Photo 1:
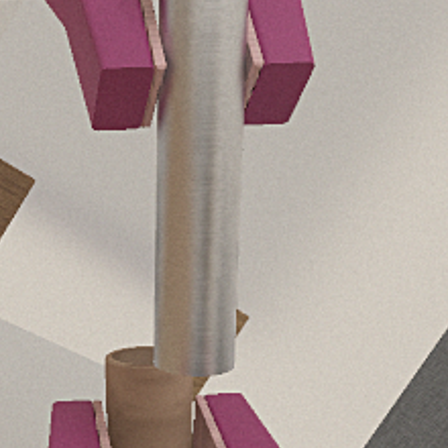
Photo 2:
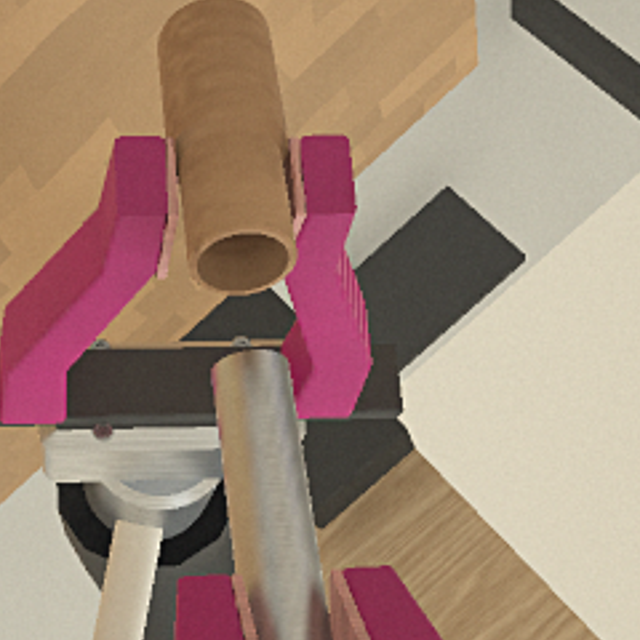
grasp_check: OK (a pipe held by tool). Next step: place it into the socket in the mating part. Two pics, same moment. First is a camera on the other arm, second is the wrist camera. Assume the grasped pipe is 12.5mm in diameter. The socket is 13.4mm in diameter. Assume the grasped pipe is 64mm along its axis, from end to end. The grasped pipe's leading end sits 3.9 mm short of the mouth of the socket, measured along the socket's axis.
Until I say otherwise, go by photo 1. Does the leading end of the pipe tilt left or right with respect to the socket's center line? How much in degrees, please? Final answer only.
Left, 2°
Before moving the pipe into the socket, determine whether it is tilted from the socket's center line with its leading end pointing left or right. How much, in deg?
Left, 2°
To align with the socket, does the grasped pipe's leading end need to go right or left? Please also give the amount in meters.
Left, 0.0076 m
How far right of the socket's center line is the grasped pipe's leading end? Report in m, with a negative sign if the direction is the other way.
0.0076
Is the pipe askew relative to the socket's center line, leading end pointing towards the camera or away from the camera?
Away
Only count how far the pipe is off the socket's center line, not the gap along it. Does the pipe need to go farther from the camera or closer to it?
Farther from the camera, by 21.1 mm.
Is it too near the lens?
Yes
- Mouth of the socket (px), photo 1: [147, 355]
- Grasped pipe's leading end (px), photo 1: [193, 363]
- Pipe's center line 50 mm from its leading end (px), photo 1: [202, 29]
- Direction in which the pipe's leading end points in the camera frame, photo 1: [0.01, 0.98, 0.22]
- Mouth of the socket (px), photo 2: [242, 263]
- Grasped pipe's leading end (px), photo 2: [250, 369]
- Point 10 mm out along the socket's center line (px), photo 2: [250, 319]
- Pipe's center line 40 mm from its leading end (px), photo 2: [283, 609]
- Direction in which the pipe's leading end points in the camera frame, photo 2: [-0.07, -0.89, 0.45]
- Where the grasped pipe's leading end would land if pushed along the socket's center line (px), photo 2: [247, 349]
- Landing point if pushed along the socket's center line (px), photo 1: [193, 387]
